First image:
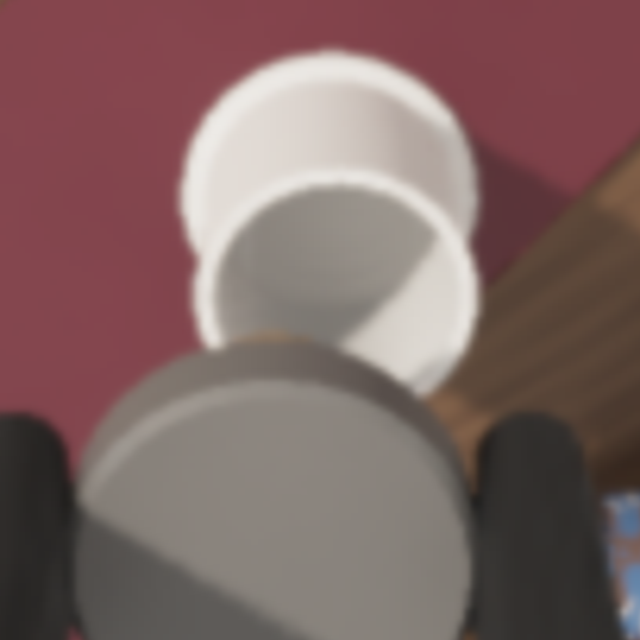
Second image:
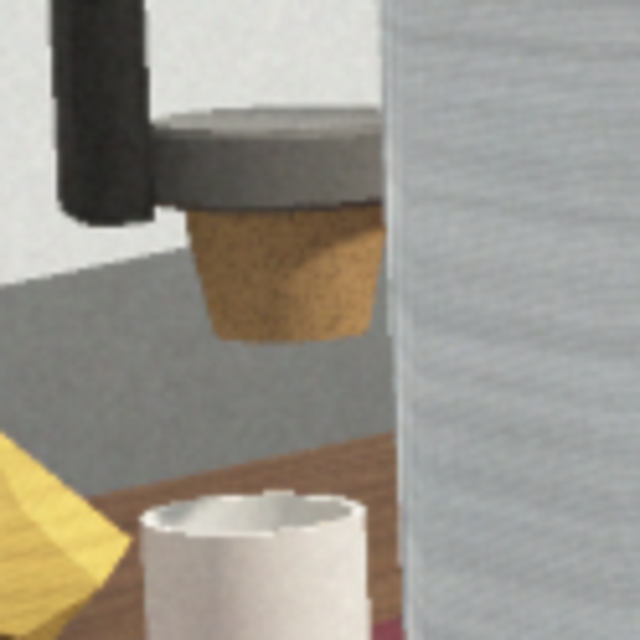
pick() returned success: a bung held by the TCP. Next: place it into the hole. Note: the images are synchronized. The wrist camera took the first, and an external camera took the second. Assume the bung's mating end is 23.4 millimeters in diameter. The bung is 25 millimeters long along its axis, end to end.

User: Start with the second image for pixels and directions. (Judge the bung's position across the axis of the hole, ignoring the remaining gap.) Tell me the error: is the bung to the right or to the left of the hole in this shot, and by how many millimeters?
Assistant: To the right, 5.4 millimeters
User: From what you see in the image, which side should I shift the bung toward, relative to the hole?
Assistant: The left
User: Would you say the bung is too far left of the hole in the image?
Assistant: No
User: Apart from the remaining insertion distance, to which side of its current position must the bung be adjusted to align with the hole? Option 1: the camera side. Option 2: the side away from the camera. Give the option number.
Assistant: 1
